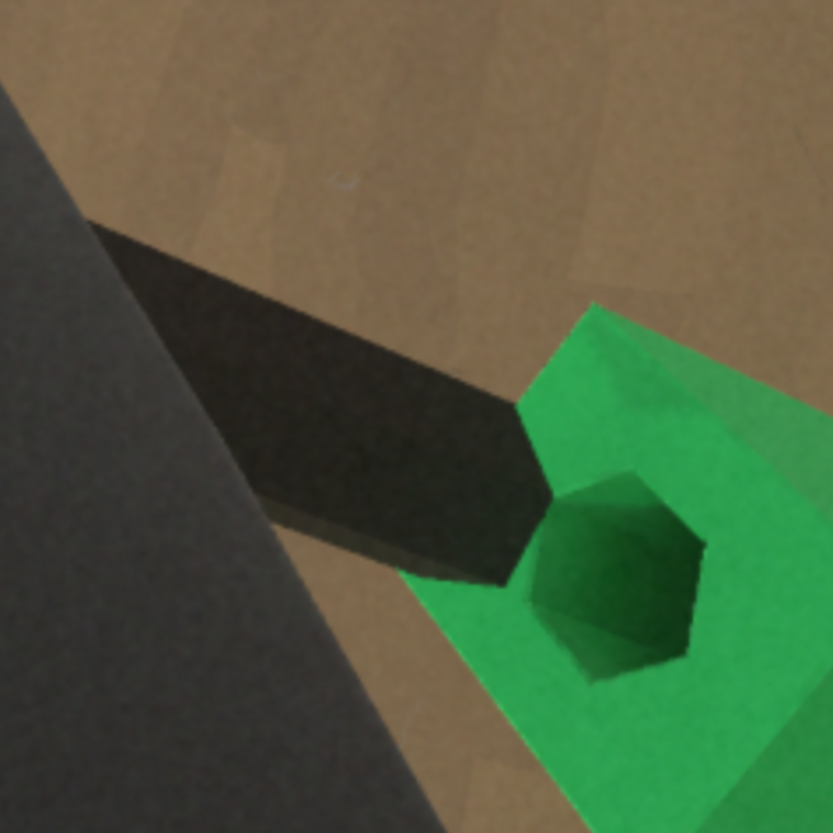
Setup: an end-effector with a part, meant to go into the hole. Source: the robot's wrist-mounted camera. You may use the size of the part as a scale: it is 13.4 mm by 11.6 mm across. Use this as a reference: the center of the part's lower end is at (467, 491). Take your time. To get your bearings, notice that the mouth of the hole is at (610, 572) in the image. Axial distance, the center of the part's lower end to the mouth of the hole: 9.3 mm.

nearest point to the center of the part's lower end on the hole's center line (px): (514, 534)

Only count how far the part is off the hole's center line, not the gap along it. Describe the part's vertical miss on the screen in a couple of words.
Too far up

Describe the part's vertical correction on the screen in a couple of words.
Move it down

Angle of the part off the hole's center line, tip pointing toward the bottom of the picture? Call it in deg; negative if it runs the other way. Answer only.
0

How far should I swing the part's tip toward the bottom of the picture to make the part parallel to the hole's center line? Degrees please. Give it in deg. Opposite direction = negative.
0
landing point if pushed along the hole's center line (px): (561, 529)

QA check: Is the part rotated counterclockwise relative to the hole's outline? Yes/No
No

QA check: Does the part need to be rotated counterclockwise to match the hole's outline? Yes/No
Yes

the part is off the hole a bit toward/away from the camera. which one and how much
away, 4.4 mm
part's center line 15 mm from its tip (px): (304, 425)
